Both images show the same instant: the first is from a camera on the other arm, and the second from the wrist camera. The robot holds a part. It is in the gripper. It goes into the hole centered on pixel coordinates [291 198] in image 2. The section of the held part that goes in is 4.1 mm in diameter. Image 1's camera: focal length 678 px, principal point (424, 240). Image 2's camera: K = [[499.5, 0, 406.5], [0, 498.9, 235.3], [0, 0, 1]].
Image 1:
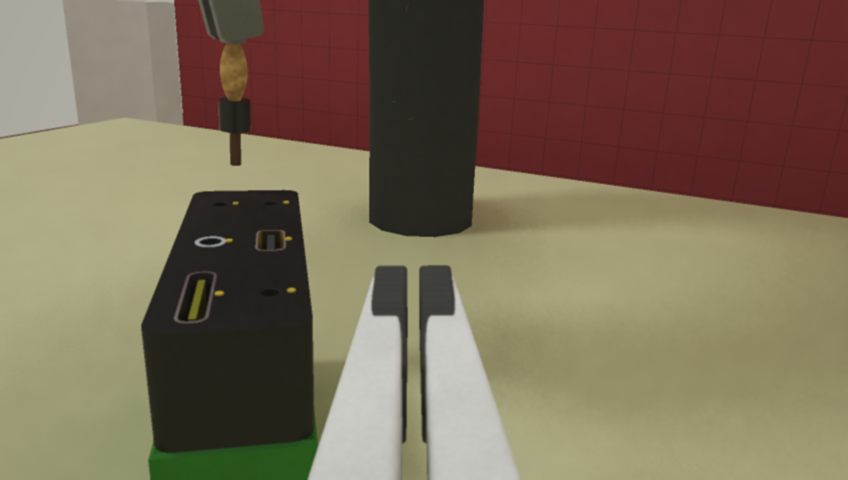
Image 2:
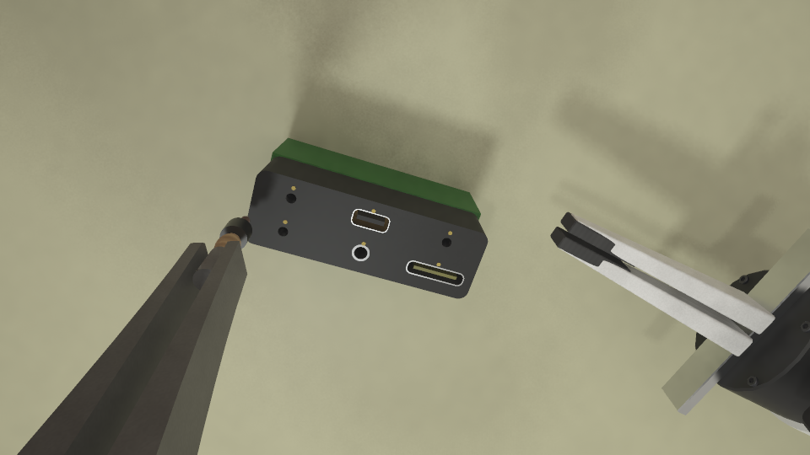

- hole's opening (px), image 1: (271, 203)
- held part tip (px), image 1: (235, 164)
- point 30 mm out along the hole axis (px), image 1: (268, 119)
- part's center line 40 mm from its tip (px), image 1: (233, 54)
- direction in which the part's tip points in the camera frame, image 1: [-0.09, 0.92, 0.38]
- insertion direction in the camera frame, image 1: [-0.04, 0.94, 0.34]
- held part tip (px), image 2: (245, 220)
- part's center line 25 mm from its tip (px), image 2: (232, 239)
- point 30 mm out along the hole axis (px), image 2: (277, 219)
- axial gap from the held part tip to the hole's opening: 10.3 mm
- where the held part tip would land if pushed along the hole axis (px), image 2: (251, 212)
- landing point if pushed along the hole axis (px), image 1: (237, 191)

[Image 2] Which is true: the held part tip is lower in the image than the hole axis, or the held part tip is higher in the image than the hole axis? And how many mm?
lower, 7.1 mm

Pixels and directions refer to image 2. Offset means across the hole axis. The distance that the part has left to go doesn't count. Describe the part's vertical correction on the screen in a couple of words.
Move it up

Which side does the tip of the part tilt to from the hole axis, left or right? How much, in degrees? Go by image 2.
left, 4°

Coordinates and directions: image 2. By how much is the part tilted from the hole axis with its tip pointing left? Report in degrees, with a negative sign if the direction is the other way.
4
